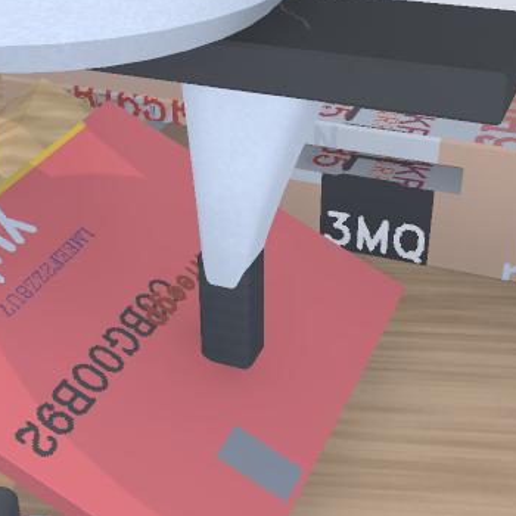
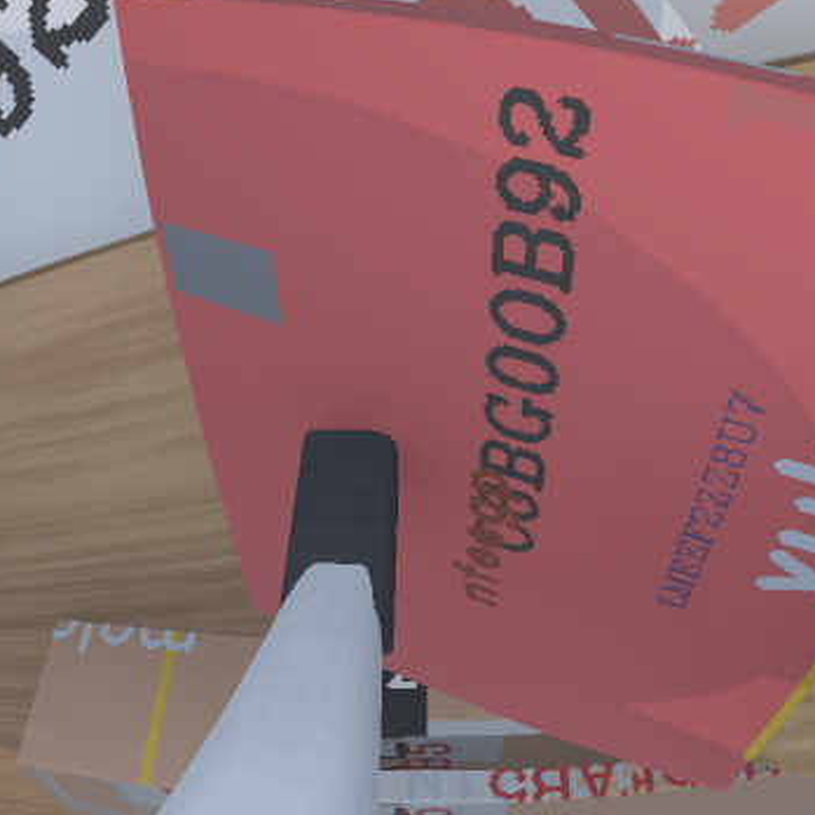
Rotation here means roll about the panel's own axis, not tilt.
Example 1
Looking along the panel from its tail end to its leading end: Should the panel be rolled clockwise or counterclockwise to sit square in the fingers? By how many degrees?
counterclockwise, 25.7°
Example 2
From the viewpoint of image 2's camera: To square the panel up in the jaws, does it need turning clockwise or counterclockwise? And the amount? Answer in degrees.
counterclockwise, 25.7°
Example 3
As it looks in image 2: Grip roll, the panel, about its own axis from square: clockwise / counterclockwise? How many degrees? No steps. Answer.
clockwise, 25.7°
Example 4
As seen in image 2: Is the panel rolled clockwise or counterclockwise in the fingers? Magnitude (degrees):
clockwise, 25.7°
